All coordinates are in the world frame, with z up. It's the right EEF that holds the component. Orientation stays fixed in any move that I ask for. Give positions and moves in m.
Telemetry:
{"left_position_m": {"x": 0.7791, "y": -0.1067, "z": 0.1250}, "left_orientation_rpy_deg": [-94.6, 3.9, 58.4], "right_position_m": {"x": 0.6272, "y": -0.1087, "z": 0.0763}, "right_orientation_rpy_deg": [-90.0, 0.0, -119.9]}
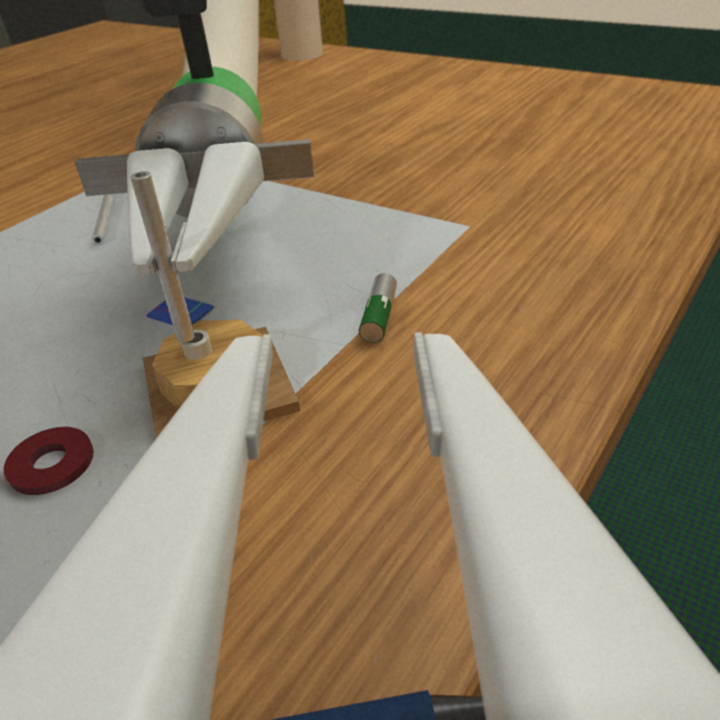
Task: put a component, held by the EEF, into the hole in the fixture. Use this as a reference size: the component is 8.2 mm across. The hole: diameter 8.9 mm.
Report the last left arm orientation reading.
[-94.6, 3.9, 58.4]
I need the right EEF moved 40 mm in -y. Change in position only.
{"x": 0.0000, "y": -0.0400, "z": 0.0000}
